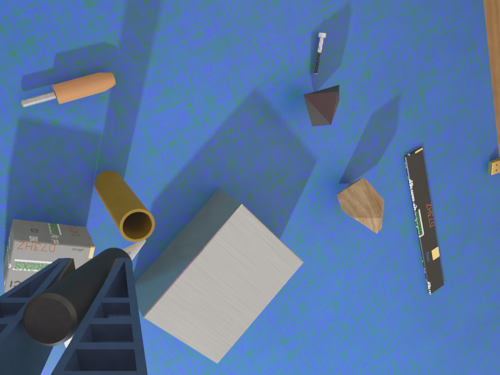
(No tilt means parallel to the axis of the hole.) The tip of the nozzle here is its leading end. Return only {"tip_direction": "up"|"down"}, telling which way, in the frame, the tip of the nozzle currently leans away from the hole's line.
{"tip_direction": "down"}
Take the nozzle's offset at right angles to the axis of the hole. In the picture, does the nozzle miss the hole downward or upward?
It misses downward in the picture.
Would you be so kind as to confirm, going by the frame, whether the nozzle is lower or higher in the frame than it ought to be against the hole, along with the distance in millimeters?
Lower, 3.7 mm
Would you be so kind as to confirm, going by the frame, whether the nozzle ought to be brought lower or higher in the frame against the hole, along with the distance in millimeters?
Higher, 3.7 mm
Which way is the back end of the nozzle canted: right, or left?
It's canted left.
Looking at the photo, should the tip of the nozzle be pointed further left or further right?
It should be pointed further left.
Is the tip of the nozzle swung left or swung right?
It's swung right.
